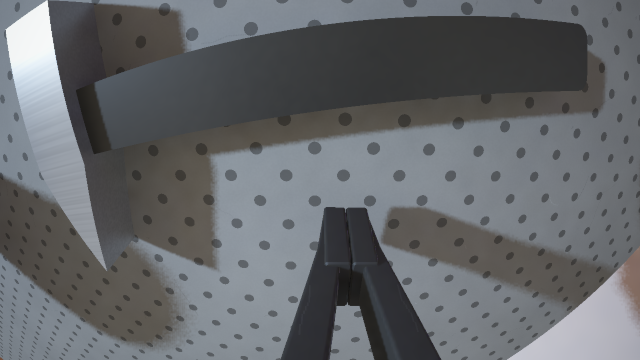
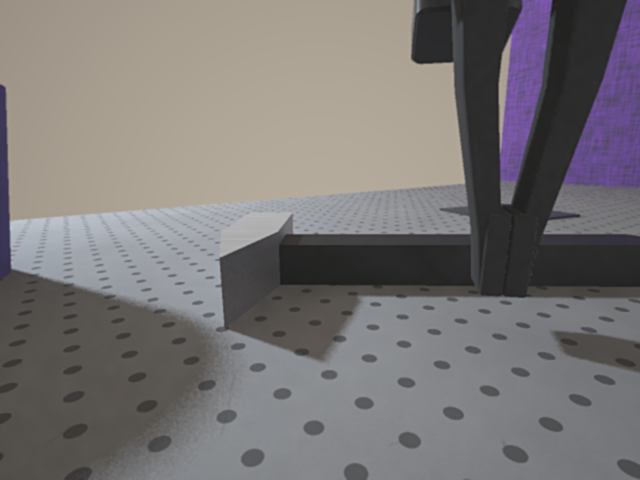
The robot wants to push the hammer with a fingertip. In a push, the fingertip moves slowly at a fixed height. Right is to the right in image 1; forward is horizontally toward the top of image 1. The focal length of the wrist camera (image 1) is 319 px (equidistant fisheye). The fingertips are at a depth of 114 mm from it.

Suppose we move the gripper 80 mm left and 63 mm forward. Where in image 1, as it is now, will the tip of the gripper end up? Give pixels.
(112, 62)

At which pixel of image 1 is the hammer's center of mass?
(88, 111)

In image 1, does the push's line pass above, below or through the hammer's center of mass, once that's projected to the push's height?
Above it

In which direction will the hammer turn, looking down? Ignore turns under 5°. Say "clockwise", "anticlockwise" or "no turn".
anticlockwise

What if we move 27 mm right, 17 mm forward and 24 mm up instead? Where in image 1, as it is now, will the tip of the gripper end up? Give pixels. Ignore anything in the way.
(446, 219)

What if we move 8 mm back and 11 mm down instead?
(341, 232)

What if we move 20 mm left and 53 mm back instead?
(295, 324)
